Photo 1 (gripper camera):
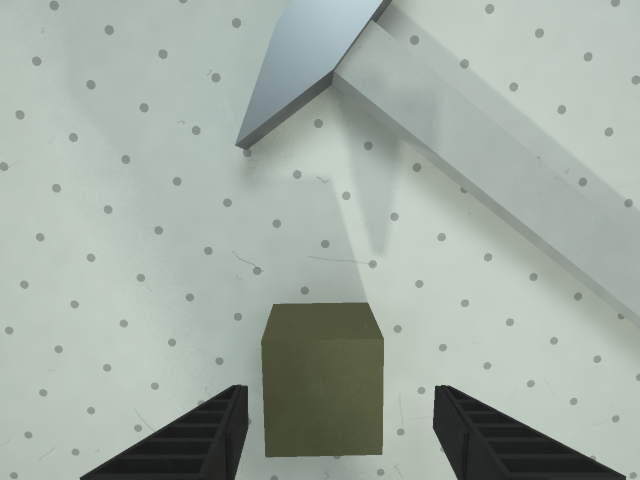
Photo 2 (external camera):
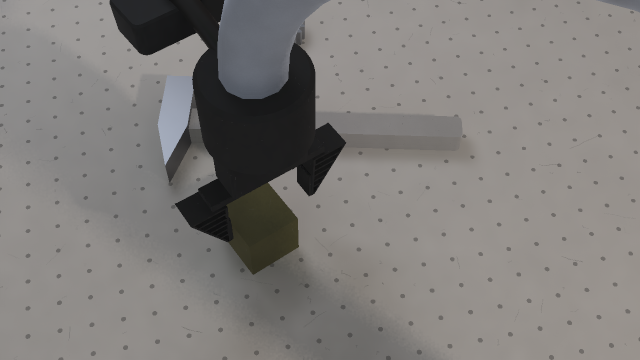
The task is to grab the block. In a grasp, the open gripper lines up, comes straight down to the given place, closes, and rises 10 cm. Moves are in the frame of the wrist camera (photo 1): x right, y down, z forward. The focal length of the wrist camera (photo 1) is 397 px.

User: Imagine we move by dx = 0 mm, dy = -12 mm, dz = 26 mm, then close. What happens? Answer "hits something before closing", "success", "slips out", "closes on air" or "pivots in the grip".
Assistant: success
